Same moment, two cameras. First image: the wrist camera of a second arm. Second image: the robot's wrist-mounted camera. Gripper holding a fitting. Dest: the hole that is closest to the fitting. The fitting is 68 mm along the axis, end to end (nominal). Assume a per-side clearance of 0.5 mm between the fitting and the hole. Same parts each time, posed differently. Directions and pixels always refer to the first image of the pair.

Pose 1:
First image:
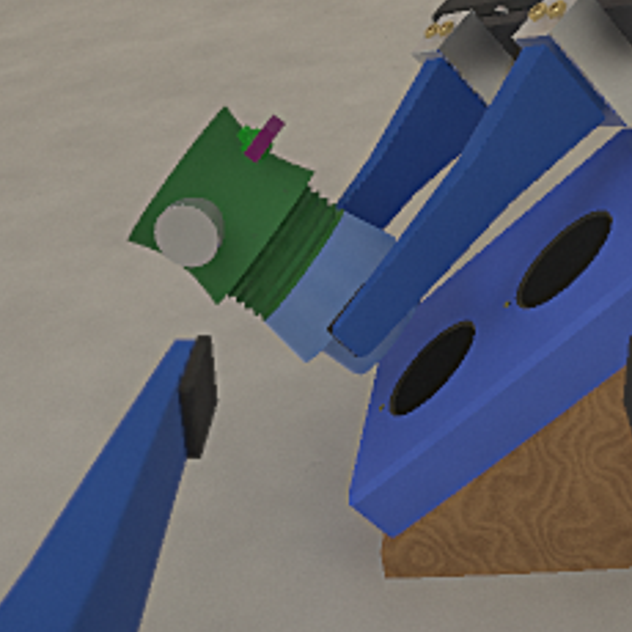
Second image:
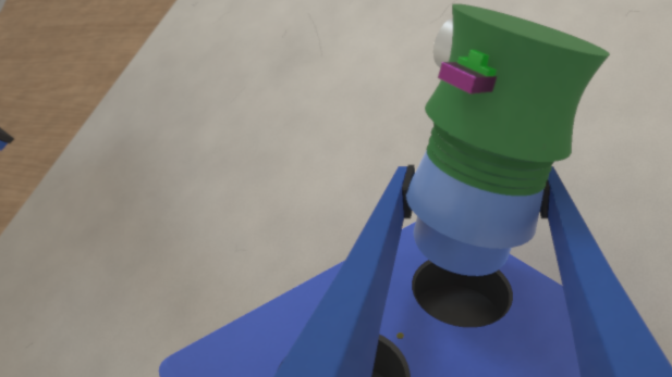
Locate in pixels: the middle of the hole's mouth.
(431, 367)
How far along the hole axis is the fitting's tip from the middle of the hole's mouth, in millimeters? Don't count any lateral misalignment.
16.3 mm

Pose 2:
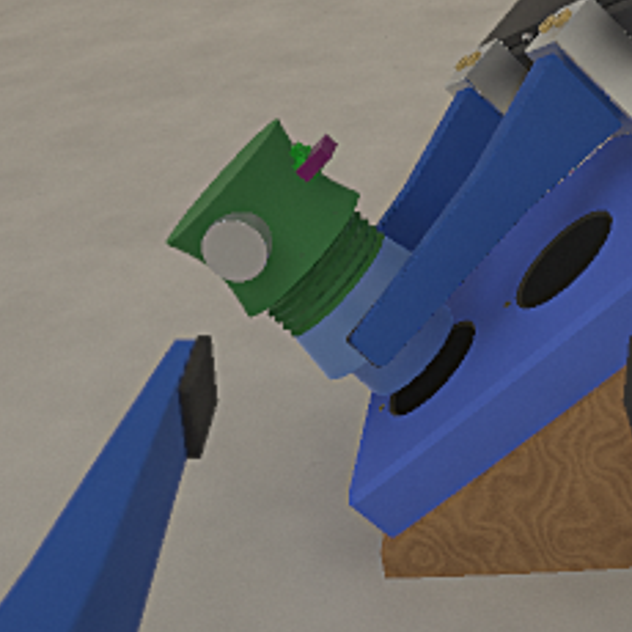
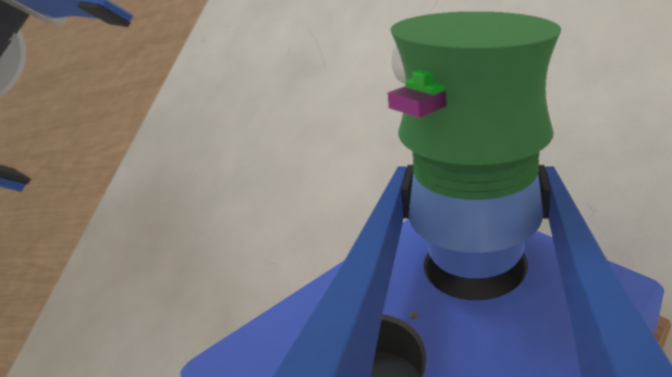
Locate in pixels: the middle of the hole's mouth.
(431, 367)
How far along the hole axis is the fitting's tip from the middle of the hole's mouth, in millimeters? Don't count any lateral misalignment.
6.1 mm

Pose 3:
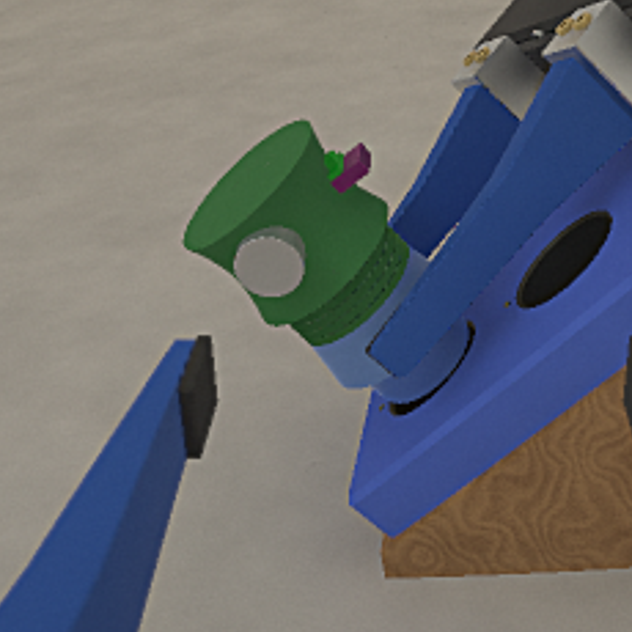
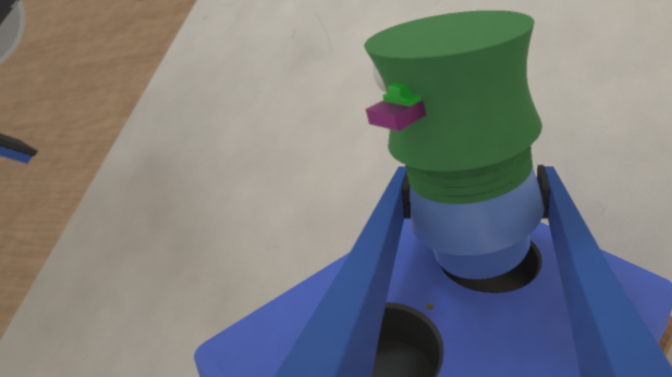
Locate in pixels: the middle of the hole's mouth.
(431, 367)
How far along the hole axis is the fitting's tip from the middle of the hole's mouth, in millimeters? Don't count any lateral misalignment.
3.4 mm

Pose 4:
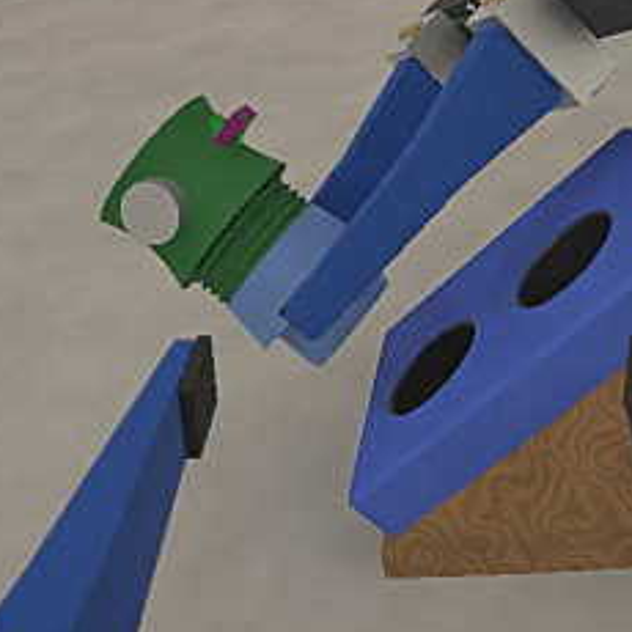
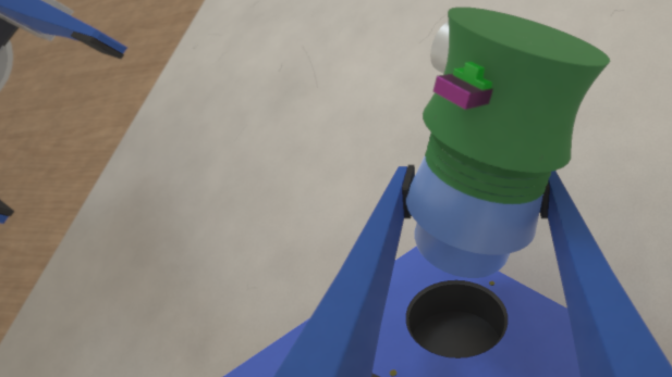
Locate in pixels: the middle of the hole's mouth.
(431, 367)
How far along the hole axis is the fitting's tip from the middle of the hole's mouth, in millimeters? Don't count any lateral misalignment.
23.8 mm

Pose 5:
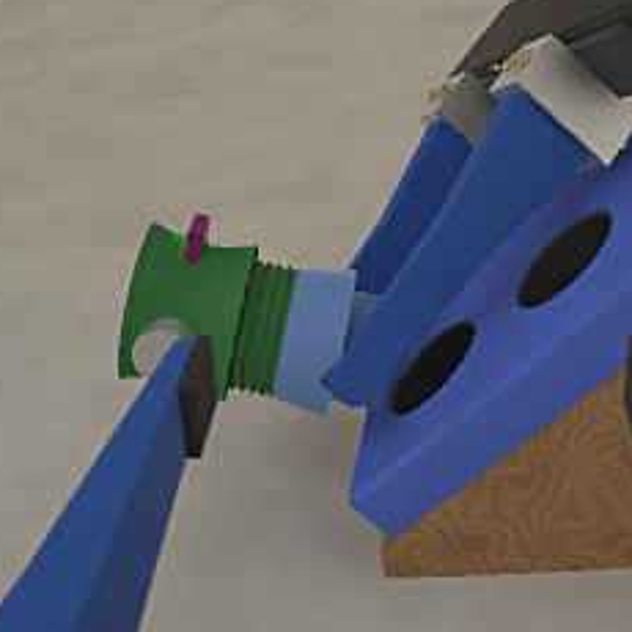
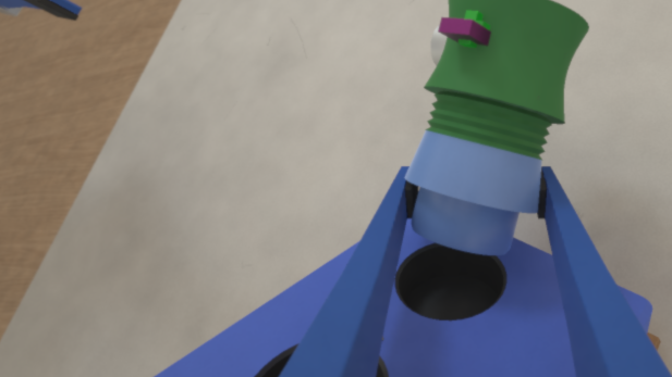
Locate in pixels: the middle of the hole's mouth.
(431, 367)
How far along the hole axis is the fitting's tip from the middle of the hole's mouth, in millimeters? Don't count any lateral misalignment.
10.3 mm
